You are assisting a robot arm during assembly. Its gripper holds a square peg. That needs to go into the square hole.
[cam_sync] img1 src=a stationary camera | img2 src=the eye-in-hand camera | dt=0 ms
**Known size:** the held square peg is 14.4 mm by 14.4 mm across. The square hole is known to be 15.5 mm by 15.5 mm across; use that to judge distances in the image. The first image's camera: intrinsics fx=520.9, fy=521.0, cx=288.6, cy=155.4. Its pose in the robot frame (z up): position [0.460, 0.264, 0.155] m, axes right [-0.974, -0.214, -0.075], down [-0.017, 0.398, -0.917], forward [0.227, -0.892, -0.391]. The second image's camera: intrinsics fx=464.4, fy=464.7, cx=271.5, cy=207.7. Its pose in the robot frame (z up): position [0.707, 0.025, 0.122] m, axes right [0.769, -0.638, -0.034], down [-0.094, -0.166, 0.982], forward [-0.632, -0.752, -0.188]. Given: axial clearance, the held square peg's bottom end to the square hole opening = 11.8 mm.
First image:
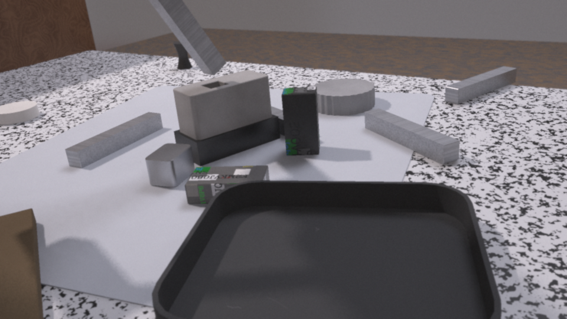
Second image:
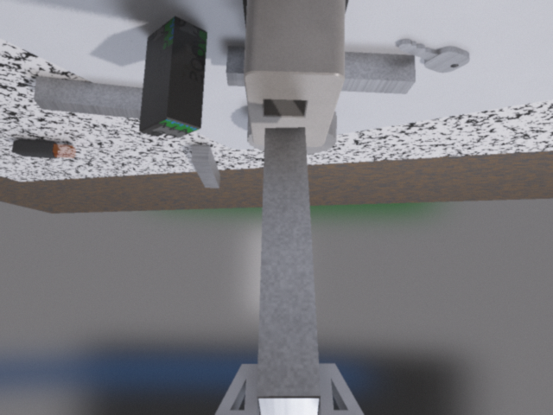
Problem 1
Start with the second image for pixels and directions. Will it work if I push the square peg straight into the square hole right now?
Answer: Not yet. Tilt the square peg's rear end 30° away from the viewer, pivoting on its tip. Twist it 2° clockwise, as seen from its rear end. Shift the square peg 0.7 mm to the left and 2.8 mm toward the viewer. Then slide it straight in.
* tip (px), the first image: (215, 68)
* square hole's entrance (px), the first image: (214, 84)
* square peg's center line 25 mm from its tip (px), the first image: (196, 42)
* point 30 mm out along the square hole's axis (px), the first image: (209, 45)
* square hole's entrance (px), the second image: (284, 108)
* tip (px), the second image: (285, 142)
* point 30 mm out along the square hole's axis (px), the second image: (281, 188)
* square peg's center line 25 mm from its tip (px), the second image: (285, 192)
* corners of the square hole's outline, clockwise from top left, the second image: (262, 99), (306, 100), (304, 117), (263, 116)
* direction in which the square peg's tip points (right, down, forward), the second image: [0.01, -0.76, 0.65]
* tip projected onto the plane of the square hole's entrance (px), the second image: (286, 111)
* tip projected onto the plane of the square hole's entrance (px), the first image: (217, 83)
